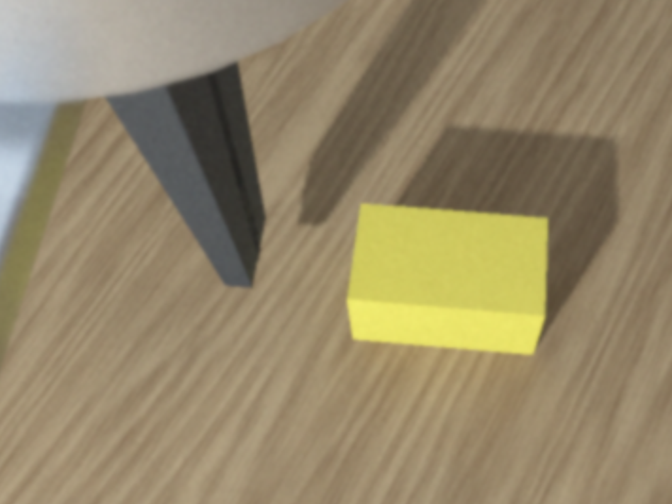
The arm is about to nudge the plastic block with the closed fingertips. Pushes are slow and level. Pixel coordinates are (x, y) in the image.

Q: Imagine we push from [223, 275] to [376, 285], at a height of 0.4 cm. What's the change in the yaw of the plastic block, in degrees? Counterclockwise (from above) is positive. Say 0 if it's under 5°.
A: 0

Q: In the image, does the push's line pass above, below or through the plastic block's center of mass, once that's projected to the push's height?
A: Through it

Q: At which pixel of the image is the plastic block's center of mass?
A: [448, 280]

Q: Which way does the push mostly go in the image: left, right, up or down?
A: right
